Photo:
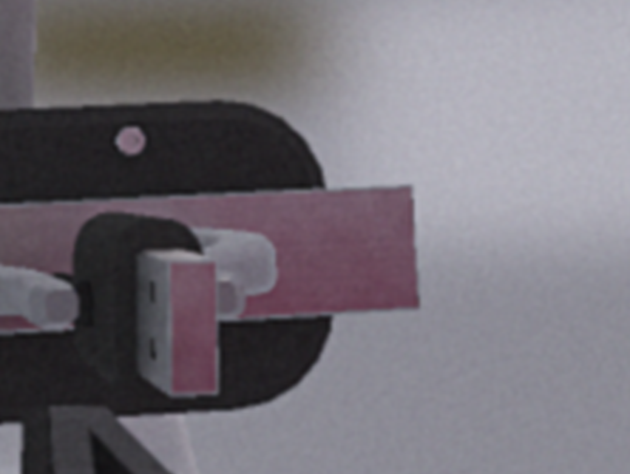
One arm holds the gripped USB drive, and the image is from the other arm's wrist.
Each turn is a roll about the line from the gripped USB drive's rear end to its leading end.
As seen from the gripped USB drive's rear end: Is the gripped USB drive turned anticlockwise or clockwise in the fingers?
anticlockwise
